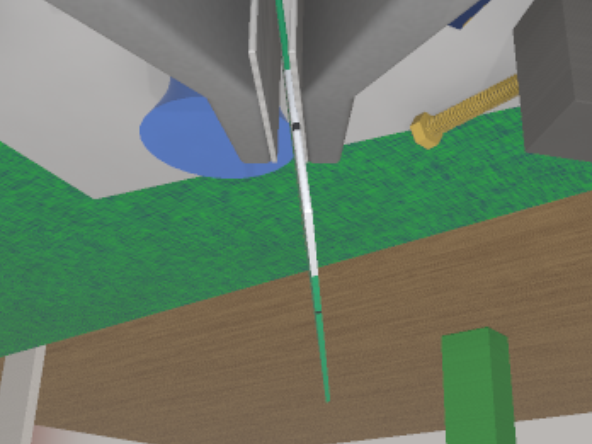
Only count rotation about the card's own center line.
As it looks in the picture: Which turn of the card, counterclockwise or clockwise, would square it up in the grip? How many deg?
clockwise, 8 degrees

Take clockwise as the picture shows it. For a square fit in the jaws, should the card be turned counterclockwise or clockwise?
clockwise
